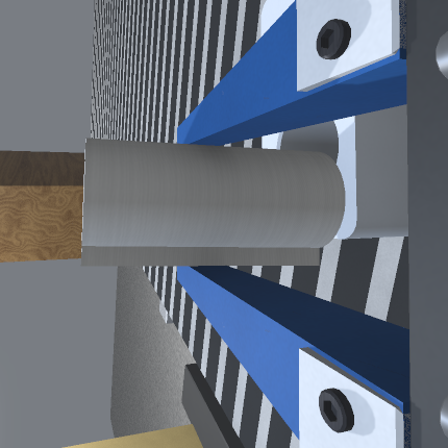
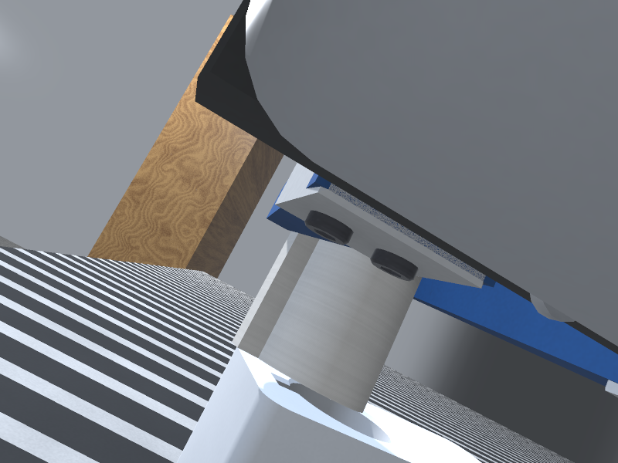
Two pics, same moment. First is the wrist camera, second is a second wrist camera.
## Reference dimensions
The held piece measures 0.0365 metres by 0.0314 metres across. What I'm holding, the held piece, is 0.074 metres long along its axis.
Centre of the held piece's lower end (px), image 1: [313, 199]
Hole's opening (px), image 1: [303, 149]
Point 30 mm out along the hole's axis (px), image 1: [227, 147]
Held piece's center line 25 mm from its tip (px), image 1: [241, 197]
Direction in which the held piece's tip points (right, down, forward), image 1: [0.98, 0.04, 0.19]
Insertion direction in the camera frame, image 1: [0.96, 0.00, 0.28]
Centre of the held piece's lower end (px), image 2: [305, 381]
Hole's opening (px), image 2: [341, 408]
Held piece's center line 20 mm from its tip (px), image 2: [340, 309]
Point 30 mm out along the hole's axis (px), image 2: [386, 312]
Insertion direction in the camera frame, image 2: [-0.45, 0.88, -0.15]
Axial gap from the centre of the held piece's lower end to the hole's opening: 4.6 mm
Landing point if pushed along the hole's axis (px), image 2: [297, 398]
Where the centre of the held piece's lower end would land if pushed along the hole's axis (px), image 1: [324, 199]
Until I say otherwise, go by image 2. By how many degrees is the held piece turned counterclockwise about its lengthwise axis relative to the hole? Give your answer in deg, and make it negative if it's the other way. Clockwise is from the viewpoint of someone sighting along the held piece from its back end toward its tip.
-1
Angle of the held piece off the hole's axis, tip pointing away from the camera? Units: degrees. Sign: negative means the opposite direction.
-6
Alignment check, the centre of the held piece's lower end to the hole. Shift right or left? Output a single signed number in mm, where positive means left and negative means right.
-11.4
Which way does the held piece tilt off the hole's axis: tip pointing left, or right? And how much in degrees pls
1 deg right
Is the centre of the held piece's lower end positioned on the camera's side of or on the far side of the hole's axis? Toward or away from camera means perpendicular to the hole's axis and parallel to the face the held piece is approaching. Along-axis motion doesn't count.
Camera's side
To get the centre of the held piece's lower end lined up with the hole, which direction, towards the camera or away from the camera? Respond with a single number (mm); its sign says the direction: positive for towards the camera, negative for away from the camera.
-17.0
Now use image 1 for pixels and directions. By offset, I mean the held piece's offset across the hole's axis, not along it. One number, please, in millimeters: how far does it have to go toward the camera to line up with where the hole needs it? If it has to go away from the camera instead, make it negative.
-11.3 mm
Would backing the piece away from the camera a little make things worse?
No
